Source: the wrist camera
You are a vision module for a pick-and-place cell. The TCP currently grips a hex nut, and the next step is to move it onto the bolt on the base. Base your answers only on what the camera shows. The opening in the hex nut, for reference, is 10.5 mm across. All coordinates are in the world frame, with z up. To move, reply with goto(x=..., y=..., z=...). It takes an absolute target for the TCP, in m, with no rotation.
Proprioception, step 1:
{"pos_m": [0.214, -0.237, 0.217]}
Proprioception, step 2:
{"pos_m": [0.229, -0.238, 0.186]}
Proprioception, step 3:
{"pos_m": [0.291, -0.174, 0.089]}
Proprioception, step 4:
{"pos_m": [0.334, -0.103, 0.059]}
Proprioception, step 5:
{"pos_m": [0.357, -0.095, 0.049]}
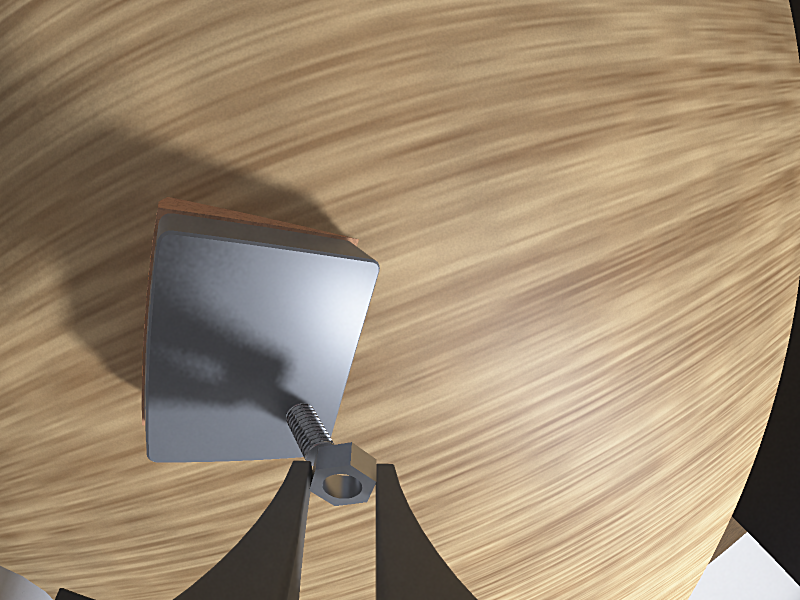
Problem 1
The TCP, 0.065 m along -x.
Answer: goto(x=0.292, y=-0.095, z=0.049)
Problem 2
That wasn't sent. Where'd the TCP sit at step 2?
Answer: [0.229, -0.238, 0.186]
